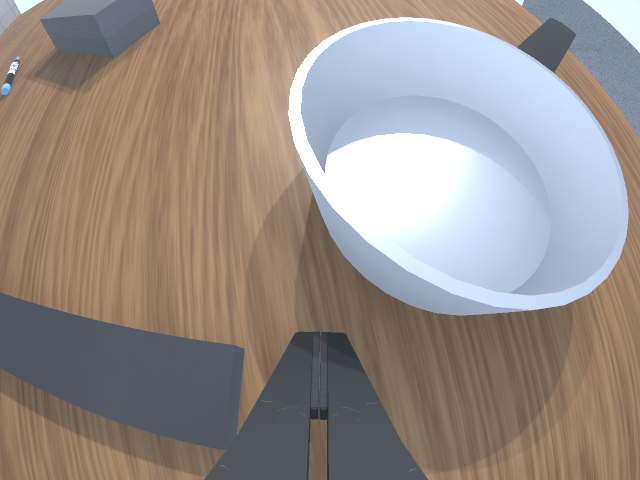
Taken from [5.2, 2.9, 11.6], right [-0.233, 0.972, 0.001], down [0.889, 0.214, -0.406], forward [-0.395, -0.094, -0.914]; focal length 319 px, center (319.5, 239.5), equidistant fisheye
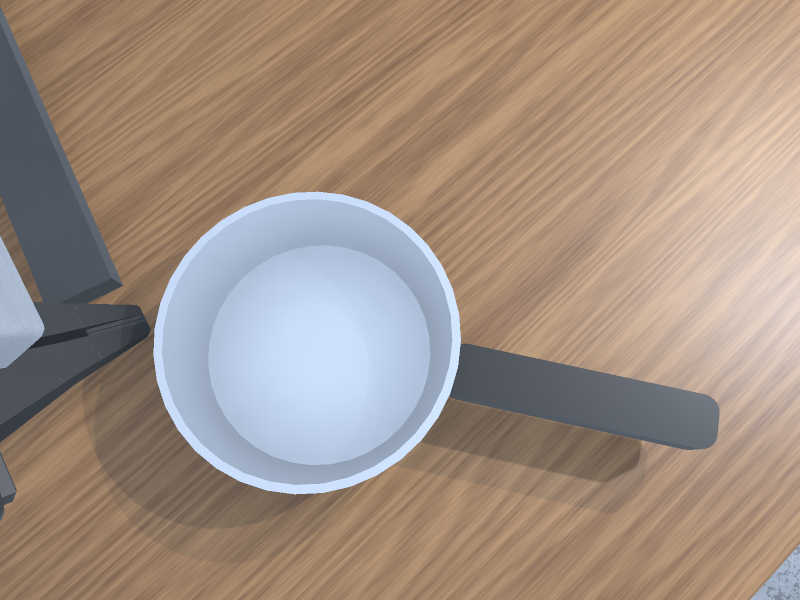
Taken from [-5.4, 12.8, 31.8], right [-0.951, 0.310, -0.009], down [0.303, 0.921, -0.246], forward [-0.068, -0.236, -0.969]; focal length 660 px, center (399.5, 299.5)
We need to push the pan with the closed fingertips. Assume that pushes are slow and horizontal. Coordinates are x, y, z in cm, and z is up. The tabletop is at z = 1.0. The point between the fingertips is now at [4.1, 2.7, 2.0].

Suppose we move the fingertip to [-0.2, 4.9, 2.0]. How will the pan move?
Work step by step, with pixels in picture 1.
The push goes from [320, 337] to [410, 228].
In picture 1, it goes mostly up.
The center of mass is at [469, 150]. Projected to the push's height, it's at [464, 159].
The push's line passes through the center of mass.
Pushing up, through the center of mass, slides it with almost no turn.
Answer: It slides along with almost no turn.
